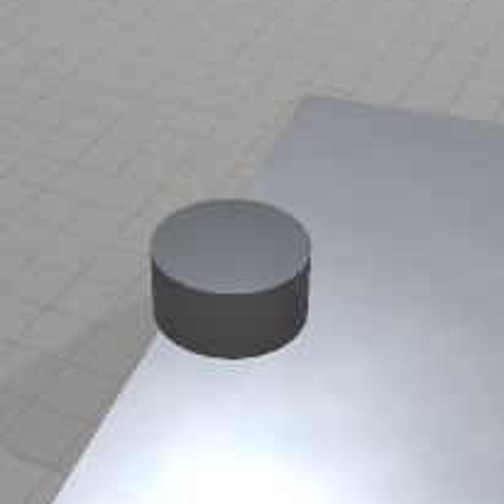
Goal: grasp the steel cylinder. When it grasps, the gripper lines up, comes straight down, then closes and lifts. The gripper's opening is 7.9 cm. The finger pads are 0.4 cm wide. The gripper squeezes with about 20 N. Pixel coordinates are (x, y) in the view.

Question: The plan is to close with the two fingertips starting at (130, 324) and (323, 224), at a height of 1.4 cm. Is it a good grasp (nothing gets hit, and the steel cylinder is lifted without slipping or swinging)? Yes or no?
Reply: Yes
